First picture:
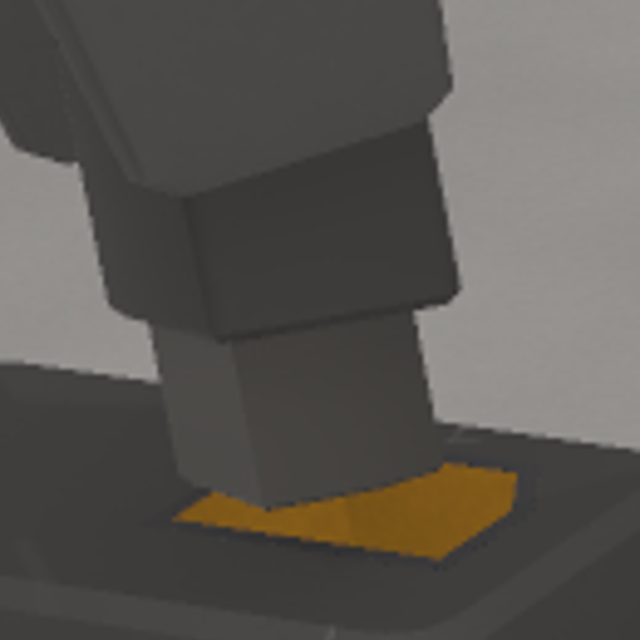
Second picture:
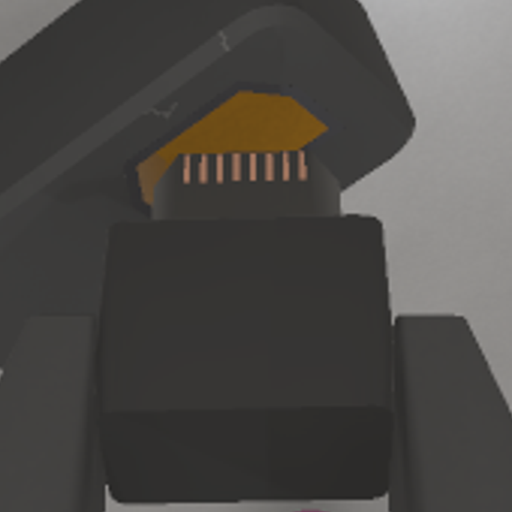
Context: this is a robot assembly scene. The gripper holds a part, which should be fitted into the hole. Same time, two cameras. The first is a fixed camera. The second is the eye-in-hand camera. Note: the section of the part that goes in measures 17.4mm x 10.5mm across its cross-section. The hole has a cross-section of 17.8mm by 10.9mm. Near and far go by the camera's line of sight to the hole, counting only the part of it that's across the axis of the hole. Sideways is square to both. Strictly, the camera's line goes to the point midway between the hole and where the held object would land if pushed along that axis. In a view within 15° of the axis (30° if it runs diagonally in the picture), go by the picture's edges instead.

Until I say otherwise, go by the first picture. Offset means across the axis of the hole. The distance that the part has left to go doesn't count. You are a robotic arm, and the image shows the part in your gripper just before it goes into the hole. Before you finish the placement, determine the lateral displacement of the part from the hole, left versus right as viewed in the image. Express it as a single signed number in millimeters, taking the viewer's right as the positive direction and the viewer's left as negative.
-2.2 mm
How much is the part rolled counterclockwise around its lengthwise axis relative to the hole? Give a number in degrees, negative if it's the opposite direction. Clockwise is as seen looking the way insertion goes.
-35
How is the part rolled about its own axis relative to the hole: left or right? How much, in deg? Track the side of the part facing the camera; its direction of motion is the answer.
left, 35°
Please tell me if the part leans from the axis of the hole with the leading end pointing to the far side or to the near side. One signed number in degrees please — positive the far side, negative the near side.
-15
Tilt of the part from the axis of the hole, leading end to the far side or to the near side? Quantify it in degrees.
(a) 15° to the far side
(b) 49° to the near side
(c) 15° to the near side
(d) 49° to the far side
c
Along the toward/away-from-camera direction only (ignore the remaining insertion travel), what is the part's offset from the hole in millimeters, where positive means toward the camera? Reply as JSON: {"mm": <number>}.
{"mm": 2.2}
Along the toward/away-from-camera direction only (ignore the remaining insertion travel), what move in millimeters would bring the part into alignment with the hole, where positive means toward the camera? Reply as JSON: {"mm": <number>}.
{"mm": -2.2}
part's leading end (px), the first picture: (318, 478)
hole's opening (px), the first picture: (365, 499)
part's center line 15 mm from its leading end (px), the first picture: (264, 208)
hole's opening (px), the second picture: (222, 154)
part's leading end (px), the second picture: (246, 190)
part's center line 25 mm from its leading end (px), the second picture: (246, 407)
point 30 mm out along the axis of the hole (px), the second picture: (310, 421)
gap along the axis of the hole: 2.6 mm
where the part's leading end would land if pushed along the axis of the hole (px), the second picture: (240, 170)
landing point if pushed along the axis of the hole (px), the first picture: (327, 521)
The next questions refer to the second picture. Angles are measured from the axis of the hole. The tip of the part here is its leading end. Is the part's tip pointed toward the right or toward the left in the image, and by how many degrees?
Toward the right, 13°
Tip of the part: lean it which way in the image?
Left
